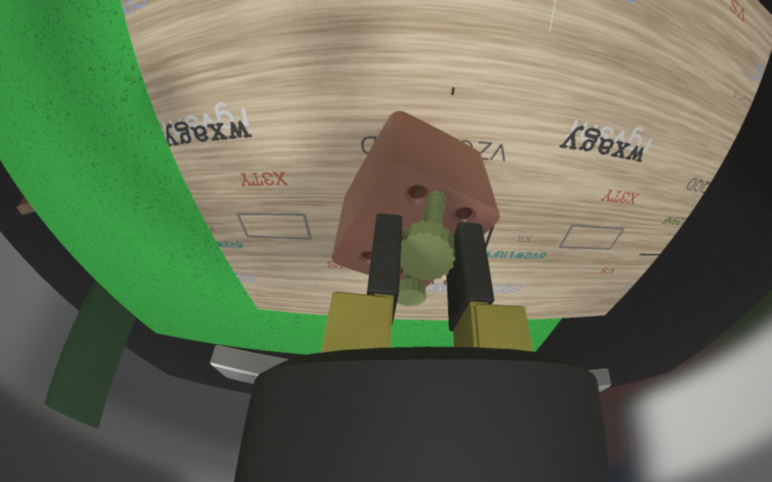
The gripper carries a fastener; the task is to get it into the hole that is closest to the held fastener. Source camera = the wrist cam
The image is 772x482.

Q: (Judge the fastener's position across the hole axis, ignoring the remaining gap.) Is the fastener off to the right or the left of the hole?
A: It's off to the right.
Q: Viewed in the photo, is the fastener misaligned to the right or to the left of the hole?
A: Right
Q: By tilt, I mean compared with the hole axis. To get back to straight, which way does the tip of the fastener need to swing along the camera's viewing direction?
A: Toward the camera
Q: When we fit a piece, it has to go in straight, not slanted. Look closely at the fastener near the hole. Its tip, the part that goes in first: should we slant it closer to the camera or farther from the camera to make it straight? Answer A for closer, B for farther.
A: A
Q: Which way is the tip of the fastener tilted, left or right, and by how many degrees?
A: Right, 7 degrees
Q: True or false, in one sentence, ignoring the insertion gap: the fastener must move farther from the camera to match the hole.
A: True, it must move farther from the camera.
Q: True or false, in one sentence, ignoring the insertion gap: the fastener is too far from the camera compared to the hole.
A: False, it is not too far from the camera.
